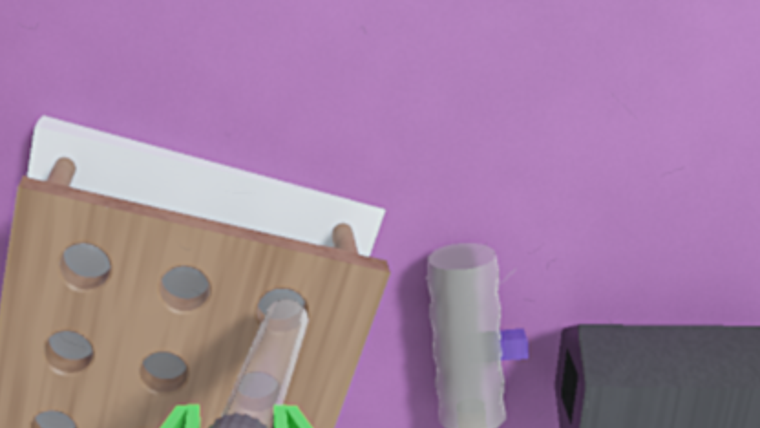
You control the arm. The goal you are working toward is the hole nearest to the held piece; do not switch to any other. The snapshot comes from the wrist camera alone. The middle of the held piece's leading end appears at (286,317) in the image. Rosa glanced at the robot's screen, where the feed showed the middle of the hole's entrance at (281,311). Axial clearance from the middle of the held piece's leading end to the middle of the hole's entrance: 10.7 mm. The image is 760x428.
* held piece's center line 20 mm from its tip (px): (272,356)
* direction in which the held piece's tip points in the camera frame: [0.17, -0.36, 0.92]
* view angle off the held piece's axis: 20°
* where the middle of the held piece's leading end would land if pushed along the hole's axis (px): (284,292)
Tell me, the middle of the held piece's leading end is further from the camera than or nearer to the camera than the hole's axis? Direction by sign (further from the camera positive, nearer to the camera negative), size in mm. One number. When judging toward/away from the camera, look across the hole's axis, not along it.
-4
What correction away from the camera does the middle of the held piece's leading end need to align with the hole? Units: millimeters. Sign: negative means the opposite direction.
4
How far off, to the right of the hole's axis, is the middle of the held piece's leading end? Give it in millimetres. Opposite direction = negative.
1
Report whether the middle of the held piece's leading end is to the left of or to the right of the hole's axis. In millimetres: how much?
right, 1 mm
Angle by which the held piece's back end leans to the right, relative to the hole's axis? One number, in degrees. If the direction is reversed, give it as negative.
-9
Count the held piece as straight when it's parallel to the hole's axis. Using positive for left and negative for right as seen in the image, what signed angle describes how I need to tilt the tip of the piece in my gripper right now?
9°
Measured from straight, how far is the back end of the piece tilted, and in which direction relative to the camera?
10°, toward the camera
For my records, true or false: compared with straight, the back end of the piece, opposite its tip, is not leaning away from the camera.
True
